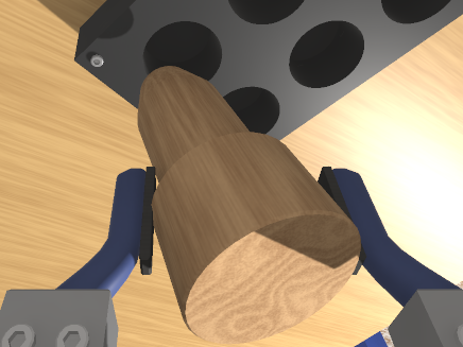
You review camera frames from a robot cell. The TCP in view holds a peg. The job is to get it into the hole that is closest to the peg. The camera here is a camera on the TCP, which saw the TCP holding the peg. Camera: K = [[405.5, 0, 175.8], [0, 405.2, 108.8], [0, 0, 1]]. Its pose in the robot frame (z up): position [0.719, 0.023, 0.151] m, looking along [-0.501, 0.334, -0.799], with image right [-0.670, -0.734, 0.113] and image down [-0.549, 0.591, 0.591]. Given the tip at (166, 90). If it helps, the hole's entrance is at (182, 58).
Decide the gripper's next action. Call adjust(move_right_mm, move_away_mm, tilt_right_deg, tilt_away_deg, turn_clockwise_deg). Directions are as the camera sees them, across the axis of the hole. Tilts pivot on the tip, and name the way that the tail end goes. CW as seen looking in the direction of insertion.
adjust(7.6, -1.6, -11, 3, 0)
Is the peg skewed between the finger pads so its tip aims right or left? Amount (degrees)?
Left, 16.3 deg
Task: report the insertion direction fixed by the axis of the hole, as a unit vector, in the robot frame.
[0.00, 0.00, -1.00]
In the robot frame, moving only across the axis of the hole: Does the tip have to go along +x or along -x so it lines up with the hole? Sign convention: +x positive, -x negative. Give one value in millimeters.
-2.7
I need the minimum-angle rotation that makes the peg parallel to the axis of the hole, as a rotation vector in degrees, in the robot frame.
[-10, 3, 0]
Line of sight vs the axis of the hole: 30.2 deg
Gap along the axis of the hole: 15.2 mm
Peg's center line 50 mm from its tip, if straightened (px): (187, 212)
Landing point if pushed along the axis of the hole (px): (162, 66)
